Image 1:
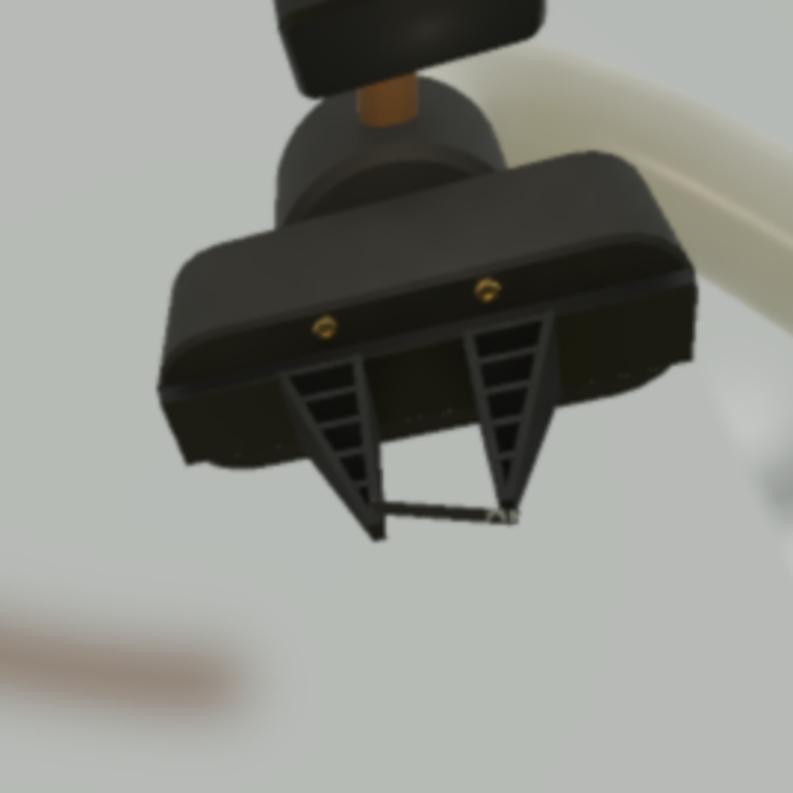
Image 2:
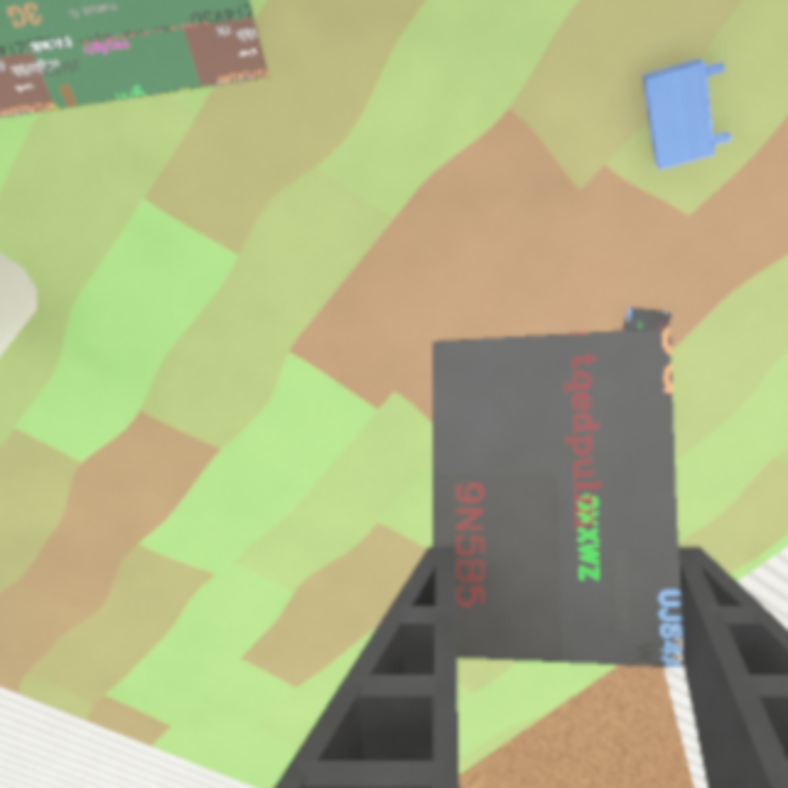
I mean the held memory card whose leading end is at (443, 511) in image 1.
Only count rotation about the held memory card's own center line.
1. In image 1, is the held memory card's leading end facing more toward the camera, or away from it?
toward

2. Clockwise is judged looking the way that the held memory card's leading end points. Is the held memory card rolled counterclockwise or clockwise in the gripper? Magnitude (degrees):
counterclockwise, 15°

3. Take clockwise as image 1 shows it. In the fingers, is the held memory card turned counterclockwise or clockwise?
clockwise

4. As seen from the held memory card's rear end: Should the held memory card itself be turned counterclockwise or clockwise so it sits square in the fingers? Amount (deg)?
clockwise, 15°
